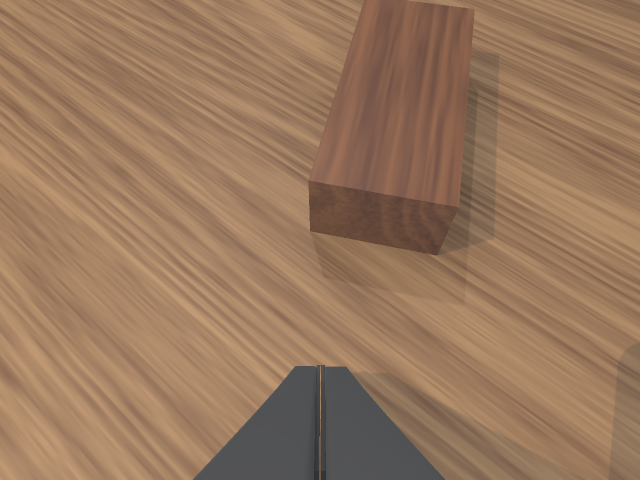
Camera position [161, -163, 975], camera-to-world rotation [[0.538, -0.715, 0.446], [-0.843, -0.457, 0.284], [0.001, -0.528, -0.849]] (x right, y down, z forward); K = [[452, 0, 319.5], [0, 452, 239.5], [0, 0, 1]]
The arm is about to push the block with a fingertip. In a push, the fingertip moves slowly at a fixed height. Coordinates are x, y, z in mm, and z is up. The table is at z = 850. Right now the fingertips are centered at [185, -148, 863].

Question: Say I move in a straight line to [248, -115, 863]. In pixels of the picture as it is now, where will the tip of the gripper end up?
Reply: [338, 161]

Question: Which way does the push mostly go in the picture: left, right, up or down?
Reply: up

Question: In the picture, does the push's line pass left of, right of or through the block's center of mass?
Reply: Left of it

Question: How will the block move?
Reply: It slides, and turns clockwise by about 10° (seen from above).
